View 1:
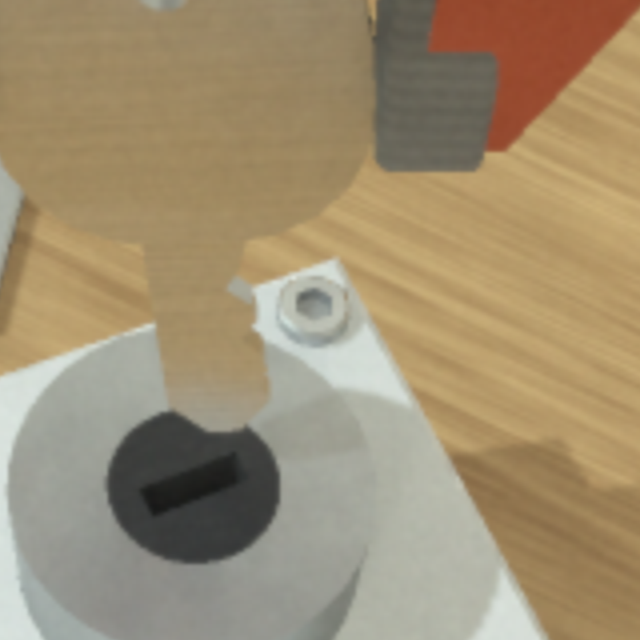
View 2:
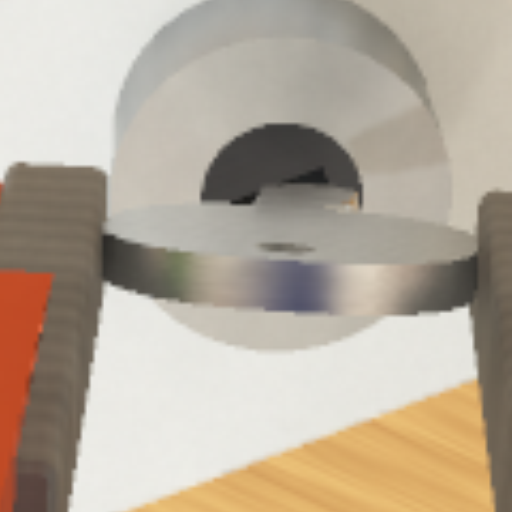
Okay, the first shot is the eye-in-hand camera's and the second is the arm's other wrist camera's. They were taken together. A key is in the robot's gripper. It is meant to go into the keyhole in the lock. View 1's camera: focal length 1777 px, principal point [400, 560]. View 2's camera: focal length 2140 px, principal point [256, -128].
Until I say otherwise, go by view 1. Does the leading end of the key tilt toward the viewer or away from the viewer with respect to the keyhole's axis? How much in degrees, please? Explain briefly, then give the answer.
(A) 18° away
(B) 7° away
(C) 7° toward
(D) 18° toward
If it were straight, the key would be seen about 28° from end-on
It's seen about 46° from end-on
Its back end leans 46 - 28 = 18° away from the viewer, so its leading end points toward the viewer
Final answer: D
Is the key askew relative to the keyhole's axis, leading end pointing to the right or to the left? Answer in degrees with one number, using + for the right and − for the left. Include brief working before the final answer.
Leading end at [224, 421]
30 mm back along its center line: [181, 96]
If it were straight, that would be at [245, 198]
The difference has a component of 72.4 px to the left
At about 15.58 px/mm, that's 72.4 / 15.58 = 4.6 mm
Its back end leans asin(4.6 / 30) = 9° that way, so its leading end points to the right
Final answer: 9
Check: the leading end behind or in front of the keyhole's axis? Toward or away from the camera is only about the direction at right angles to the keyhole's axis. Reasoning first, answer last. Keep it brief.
View 1: leading end at [224, 421], keyhole at [194, 484]
View 2: leading end at [313, 197], keyhole at [281, 197]
Let g be the gap along the axis, d the offset away from view 1's camera, and s the offset to the right in view 1
s ≈ 2.0 mm
In view 1 it looks 5.1 mm out along the axis: 0.44 g + 0.9 d - 0.01 s = 5.1
In view 2 it looks 0.4 mm out along the axis: 0.43 g - 0.88 d + 0.22 s = 0.4
Solving: g = 5.8 mm, d = 2.9 mm
Final answer: behind
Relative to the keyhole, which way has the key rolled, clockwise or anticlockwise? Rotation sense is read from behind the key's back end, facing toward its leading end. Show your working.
Across its leading end, its midline runs from [209, 422] to [239, 420]
Matched to the keyhole, that would run from [210, 426] to [238, 416]
So it's rolled about 25° clockwise
Final answer: clockwise
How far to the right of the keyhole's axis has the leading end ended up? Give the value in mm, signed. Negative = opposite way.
2.0
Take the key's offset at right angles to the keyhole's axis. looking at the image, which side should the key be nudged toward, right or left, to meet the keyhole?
left
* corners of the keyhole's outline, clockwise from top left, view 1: [138, 489], [235, 452], [249, 479], [152, 517]
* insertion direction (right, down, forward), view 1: [-0.13, 0.40, 0.91]
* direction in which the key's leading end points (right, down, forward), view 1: [0.02, 0.65, 0.76]
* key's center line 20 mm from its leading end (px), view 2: [300, 231]
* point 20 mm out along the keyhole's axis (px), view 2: [297, 307]
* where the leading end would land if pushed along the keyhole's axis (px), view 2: [308, 169]
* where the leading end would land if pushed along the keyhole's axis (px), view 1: [221, 454]
